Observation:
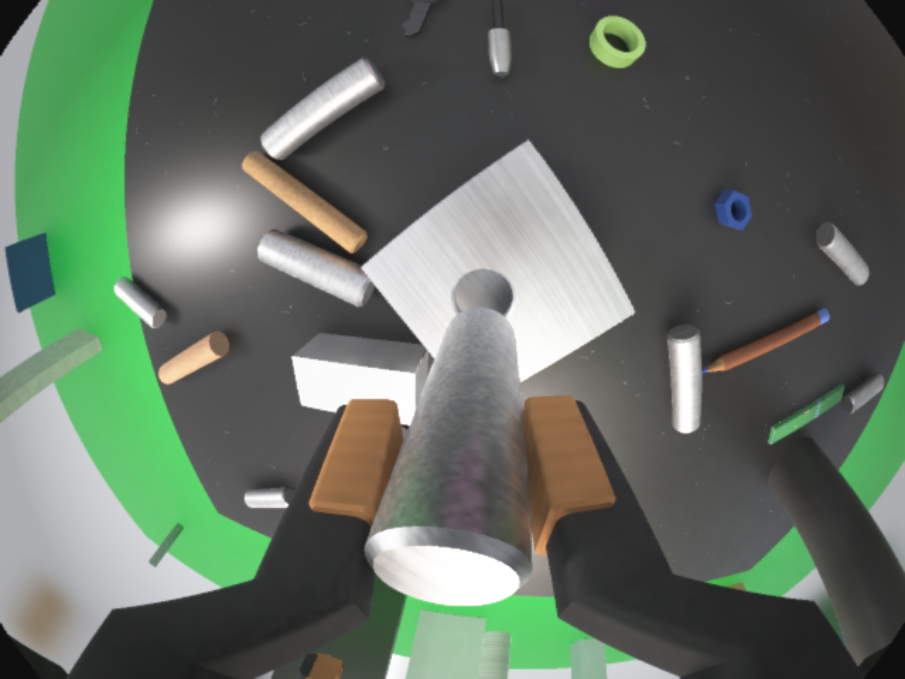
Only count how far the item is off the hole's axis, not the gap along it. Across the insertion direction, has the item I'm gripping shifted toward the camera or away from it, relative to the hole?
It has shifted toward the camera.

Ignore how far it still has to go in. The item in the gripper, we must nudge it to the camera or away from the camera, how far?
Away from the camera, 1.1 mm.
